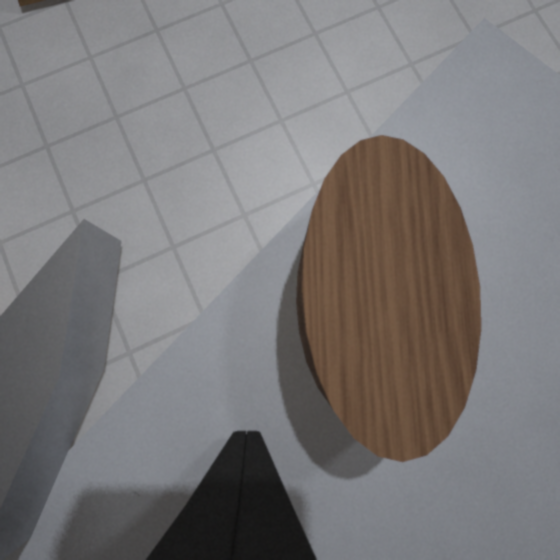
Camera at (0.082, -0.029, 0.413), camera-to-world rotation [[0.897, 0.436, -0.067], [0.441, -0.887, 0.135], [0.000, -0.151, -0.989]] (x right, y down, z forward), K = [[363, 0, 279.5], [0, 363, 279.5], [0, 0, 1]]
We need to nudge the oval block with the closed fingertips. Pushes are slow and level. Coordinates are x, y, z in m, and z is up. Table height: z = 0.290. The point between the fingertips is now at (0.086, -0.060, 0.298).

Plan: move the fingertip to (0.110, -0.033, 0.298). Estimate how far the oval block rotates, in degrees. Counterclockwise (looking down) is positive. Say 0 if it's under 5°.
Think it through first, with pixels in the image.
The push goes from (247, 434) to (358, 386).
In the image, it goes mostly right.
The center of mass is at (372, 295). Projected to the push's height, it's at (365, 298).
The push's line passes below the center of mass.
Pushing right, below the center of mass, turns it counterclockwise.
Answer: 15
